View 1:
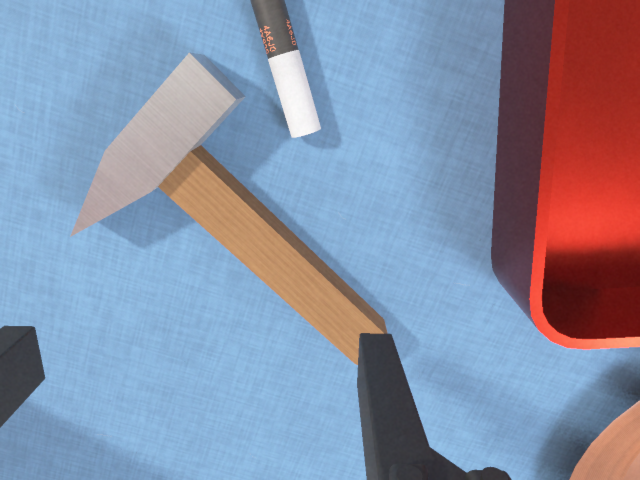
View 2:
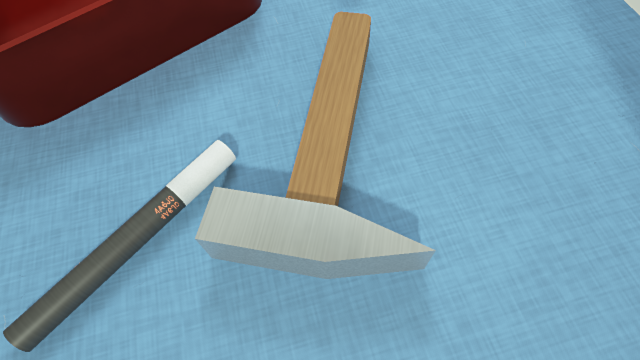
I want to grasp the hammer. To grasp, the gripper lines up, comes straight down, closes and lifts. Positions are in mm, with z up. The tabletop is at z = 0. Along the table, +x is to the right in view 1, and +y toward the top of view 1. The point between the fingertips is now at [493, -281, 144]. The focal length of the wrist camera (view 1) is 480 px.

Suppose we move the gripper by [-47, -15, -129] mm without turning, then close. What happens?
A finger hits the hammer on the way in.

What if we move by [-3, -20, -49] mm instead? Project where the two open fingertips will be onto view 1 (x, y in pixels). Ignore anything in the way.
[111, 330] and [342, 335]

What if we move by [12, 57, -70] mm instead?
[143, 128] and [381, 133]
